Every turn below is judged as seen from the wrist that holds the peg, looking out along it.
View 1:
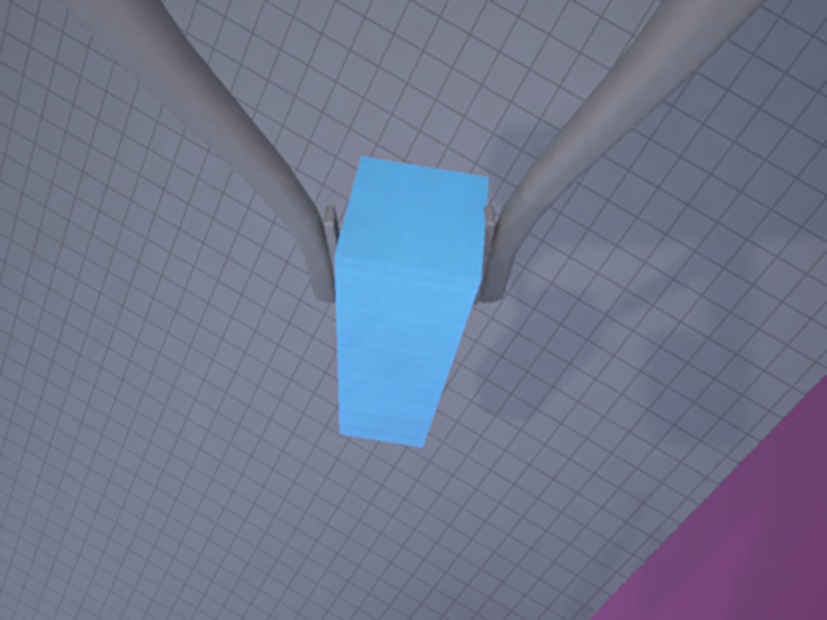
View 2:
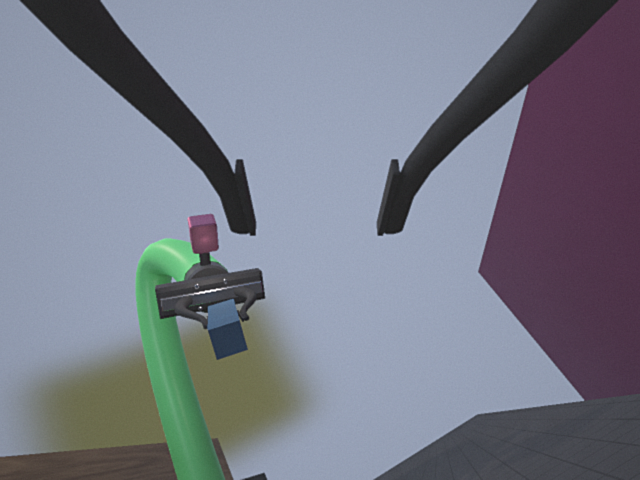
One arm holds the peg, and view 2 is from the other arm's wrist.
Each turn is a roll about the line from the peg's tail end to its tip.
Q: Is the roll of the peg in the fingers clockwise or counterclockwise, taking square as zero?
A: clockwise
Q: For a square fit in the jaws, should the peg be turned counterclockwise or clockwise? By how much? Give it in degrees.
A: counterclockwise, 8 degrees
